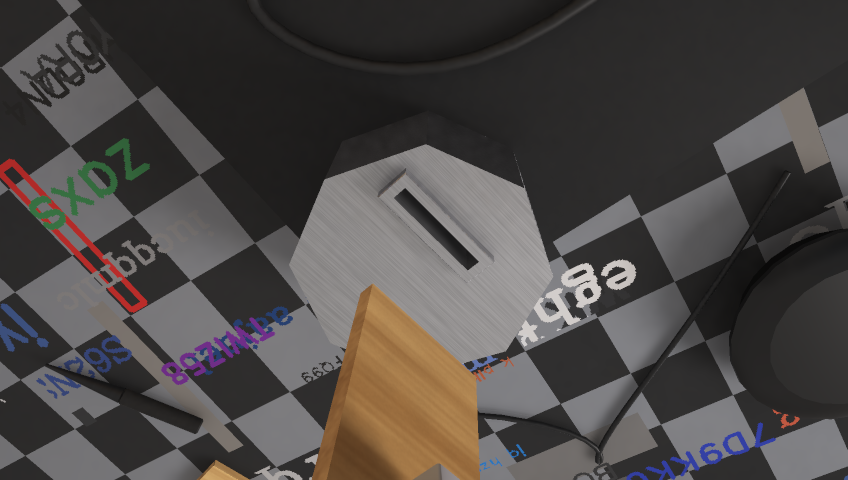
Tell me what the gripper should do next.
Shift the gripped workpiece 5 mm to the right and 5 mm further from the camera. Then push it straight in.
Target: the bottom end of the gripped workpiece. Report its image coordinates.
x=420, y=335
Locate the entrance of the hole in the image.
x=437, y=230
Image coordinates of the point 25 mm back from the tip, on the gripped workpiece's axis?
x=414, y=392
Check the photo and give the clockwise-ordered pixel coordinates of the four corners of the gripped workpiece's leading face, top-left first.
x=360, y=292, x=372, y=282, x=476, y=376, x=463, y=384
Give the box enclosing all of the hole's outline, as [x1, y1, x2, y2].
[393, 187, 479, 270]
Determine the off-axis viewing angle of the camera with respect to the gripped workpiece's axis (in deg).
36 deg
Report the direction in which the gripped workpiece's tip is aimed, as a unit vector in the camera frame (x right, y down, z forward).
[0.04, -0.44, 0.90]
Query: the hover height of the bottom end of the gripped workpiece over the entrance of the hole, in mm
82 mm
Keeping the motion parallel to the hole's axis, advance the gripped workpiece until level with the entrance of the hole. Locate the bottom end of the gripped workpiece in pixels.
x=426, y=218
